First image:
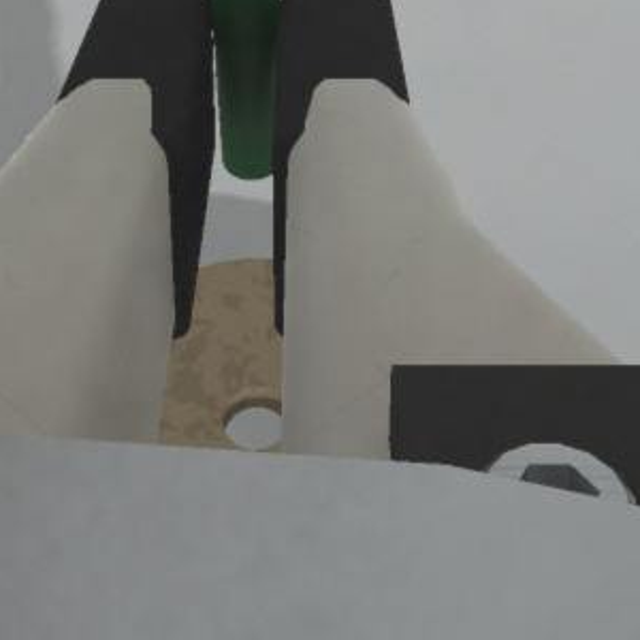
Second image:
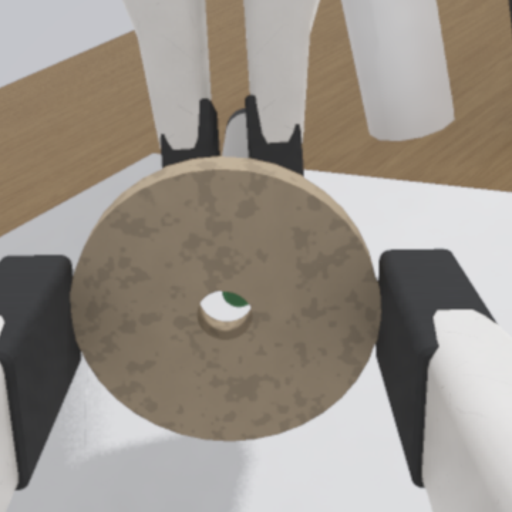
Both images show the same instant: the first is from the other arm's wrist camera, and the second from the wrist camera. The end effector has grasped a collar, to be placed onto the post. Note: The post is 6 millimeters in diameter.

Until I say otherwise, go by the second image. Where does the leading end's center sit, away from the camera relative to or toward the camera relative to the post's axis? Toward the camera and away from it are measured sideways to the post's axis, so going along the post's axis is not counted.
toward
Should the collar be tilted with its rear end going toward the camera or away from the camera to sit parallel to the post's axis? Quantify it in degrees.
toward, 3°
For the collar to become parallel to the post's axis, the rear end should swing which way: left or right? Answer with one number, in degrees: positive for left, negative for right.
0
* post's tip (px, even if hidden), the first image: (252, 162)
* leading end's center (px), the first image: (255, 417)
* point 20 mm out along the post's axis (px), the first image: (257, 278)
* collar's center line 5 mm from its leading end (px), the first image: (256, 438)
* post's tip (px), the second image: (238, 294)
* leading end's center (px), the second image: (226, 297)
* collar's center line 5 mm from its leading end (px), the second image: (224, 315)
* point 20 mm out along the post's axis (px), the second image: (235, 351)
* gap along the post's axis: 2.8 cm
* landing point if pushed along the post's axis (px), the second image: (232, 226)
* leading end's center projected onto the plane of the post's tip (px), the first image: (248, 267)
